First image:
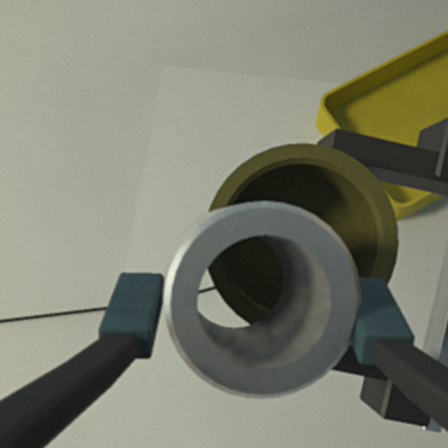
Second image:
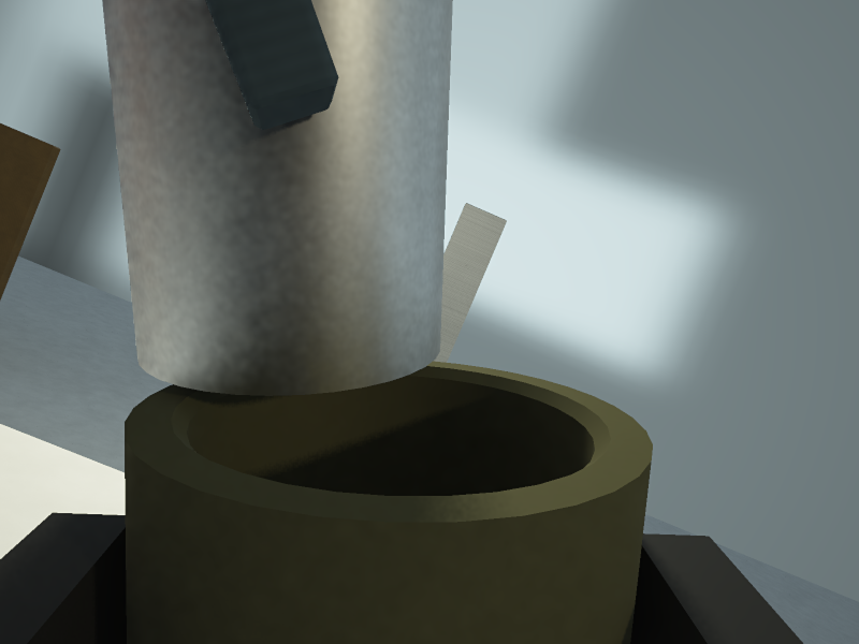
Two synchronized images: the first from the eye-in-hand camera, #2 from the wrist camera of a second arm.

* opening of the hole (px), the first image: (301, 241)
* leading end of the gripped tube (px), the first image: (235, 279)
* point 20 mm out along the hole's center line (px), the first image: (311, 239)
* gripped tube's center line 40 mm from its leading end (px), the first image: (260, 298)
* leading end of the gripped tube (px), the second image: (297, 342)
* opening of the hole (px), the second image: (396, 406)
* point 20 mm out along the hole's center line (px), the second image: (406, 219)
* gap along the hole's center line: 3.7 mm
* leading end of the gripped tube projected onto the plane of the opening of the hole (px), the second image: (296, 370)
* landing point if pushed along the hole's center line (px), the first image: (235, 279)
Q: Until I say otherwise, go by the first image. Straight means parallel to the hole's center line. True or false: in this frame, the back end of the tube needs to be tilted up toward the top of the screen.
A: True
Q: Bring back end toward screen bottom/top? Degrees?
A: Toward screen top, 3°
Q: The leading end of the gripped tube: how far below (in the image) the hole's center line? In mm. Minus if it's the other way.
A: 10.0
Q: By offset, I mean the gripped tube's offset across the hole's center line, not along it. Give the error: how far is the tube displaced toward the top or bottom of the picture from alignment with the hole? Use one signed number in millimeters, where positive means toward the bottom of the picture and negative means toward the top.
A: +10.0 mm
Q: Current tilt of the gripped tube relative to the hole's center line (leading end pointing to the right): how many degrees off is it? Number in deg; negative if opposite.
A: -6
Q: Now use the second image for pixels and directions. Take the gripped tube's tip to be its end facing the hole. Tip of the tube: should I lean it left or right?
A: Left.
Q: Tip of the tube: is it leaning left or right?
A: Right.
